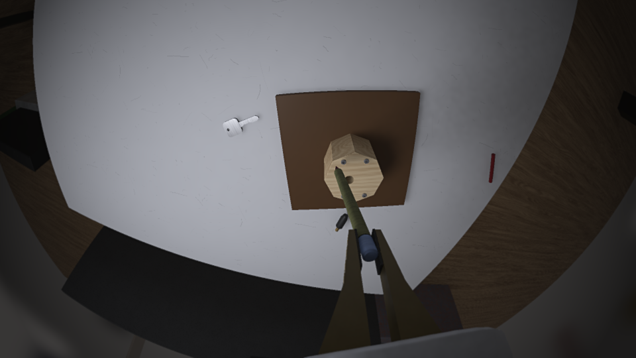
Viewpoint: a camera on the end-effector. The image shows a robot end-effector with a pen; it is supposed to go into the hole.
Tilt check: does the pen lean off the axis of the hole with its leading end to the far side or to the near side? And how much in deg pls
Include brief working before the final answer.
If it were straight, the pen would be seen about 31° from end-on
It's seen about 18° from end-on
Its back end leans 31 - 18 = 13° to the near side, so its leading end points to the far side
Answer: far side, 13 deg
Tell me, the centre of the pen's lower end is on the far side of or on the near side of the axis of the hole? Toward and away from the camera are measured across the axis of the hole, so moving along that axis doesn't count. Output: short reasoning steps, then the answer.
Leading end at (336, 166), hole at (349, 180)
Gap along the axis ≈ 11.1 mm
Pushed straight in, it lands at (335, 161)
Its miss has a component of 20.5 px to the near side
Scale that way ≈ 0.79 px/mm
Offset = 20.5 / 0.79 = 25.9 mm
Answer: near side
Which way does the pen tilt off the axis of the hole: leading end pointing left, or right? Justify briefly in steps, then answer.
Leading end at (336, 166)
50 mm back along its center line: (343, 184)
If it were straight, that would be at (338, 197)
The difference has a component of 6.0 px right
At about 1.21 px/mm, that's 6.0 / 1.21 = 5.0 mm
Its back end leans asin(5.0 / 50) = 6° that way, so its leading end points left
Answer: left
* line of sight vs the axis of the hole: 35 deg
